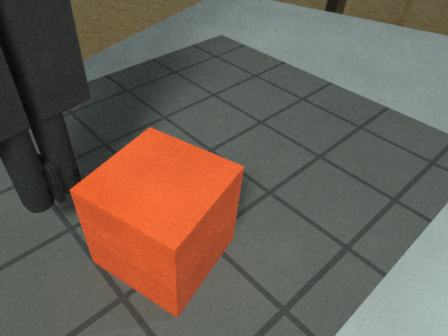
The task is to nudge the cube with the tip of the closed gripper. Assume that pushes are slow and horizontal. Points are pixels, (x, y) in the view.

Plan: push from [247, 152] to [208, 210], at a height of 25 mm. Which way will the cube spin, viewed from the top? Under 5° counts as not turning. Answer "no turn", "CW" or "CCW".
CW
